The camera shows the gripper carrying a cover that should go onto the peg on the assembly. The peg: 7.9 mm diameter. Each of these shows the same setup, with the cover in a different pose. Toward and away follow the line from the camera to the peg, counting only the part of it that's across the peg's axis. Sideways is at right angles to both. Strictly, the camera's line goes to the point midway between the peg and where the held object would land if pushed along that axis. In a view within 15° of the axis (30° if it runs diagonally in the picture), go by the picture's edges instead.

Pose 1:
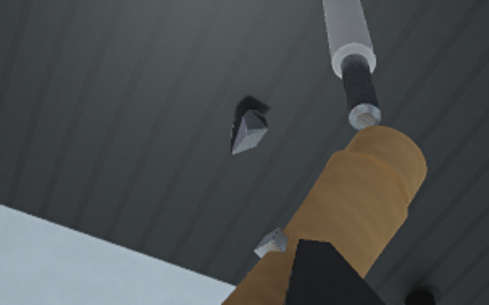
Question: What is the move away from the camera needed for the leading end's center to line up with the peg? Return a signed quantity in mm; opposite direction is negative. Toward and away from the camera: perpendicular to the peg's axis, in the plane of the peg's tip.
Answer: -1.2
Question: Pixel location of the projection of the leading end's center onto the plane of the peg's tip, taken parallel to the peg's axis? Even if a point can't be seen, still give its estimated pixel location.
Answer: [381, 122]
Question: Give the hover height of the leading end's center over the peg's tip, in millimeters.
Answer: 15.3

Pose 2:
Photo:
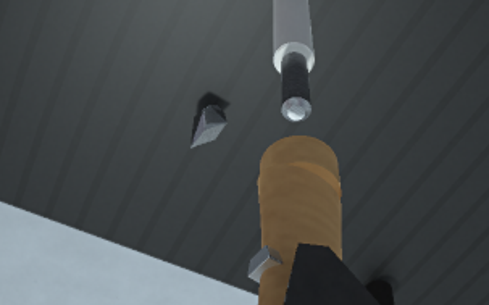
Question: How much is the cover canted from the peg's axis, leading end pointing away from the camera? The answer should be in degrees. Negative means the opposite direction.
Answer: 0
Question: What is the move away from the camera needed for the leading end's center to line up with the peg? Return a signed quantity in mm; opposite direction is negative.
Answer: 0.0
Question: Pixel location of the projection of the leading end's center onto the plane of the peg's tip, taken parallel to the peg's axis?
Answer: [296, 112]
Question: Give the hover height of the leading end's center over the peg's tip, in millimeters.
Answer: 24.5

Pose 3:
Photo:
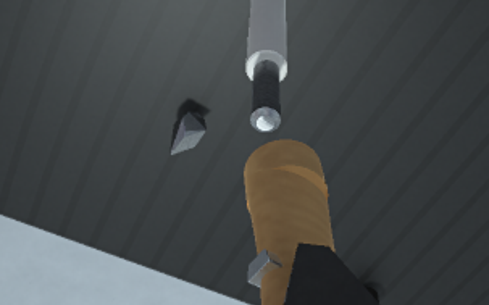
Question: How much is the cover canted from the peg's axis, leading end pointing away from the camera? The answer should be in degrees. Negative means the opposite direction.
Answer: 1
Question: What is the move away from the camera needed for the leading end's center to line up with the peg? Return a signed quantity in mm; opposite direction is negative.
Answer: -0.7
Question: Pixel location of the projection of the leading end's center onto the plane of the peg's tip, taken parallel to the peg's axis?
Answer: [282, 125]
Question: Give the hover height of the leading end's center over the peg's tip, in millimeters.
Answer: 20.1

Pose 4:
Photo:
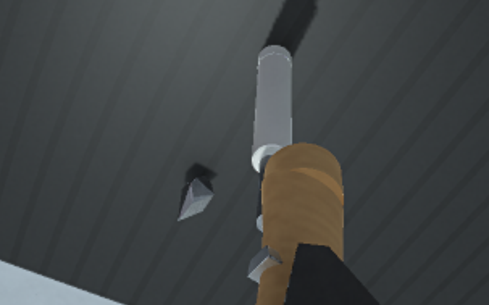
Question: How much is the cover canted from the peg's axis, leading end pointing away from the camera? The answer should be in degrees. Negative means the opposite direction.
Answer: 3
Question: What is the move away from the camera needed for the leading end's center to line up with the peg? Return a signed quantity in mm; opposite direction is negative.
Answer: 24.4
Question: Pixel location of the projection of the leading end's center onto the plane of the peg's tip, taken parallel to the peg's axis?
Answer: [302, 153]
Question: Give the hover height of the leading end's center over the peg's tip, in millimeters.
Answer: 9.0

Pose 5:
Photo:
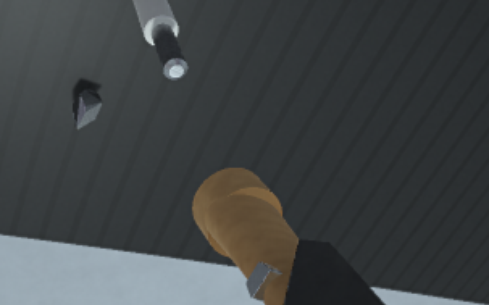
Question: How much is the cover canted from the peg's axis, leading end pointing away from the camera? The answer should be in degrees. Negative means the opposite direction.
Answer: 8
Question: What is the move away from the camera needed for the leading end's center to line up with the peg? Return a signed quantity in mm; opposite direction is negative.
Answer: 1.6
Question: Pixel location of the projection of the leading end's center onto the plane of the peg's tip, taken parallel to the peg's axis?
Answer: [176, 66]
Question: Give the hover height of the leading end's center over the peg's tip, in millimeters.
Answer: 68.6

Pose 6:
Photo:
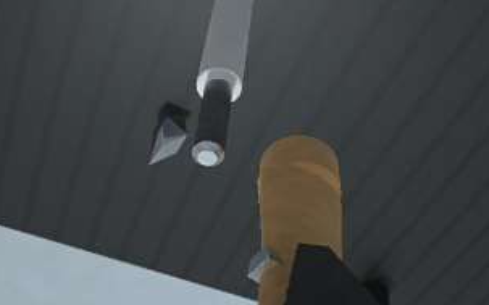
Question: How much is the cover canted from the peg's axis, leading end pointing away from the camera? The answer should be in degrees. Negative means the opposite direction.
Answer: 4
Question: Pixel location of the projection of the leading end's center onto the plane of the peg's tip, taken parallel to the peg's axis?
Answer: [298, 164]
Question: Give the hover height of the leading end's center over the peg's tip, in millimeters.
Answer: 0.8

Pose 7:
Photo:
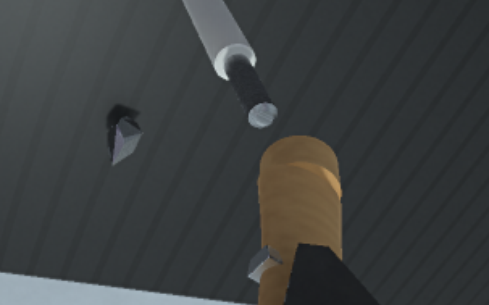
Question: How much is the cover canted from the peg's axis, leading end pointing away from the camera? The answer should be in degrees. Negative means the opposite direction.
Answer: 9
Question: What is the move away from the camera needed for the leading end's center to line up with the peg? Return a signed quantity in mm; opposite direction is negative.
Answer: -1.4
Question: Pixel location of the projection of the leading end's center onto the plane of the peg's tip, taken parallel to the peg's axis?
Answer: [273, 118]
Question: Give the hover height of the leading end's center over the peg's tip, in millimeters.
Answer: 20.9

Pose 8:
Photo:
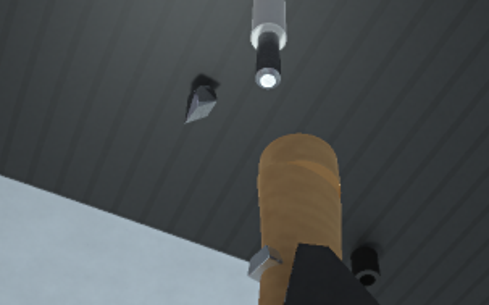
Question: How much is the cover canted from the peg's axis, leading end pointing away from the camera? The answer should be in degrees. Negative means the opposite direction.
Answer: 0
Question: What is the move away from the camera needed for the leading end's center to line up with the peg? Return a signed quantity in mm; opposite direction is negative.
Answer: 8.9
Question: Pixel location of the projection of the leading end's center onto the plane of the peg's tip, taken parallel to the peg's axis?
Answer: [293, 55]
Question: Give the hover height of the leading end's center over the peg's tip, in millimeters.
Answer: 56.9
